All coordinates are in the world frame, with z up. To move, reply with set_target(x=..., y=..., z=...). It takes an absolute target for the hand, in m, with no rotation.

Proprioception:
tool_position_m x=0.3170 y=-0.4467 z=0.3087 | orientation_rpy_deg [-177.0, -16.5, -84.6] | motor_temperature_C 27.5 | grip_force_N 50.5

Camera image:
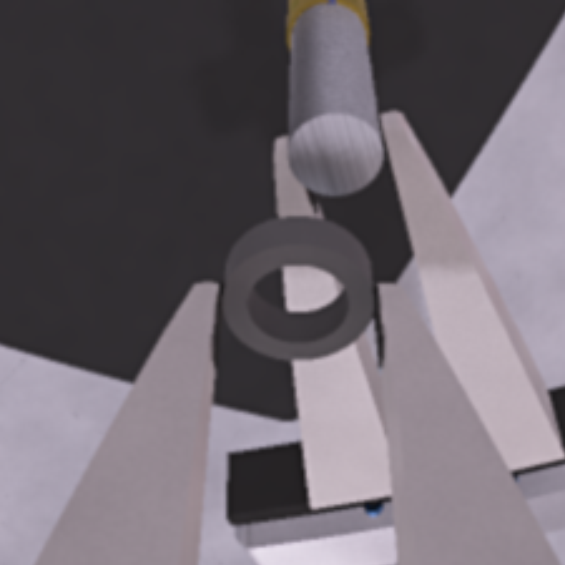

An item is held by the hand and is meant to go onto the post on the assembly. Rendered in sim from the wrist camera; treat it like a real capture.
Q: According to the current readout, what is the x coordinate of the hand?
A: 0.3170 m
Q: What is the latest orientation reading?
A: [-177.0, -16.5, -84.6]
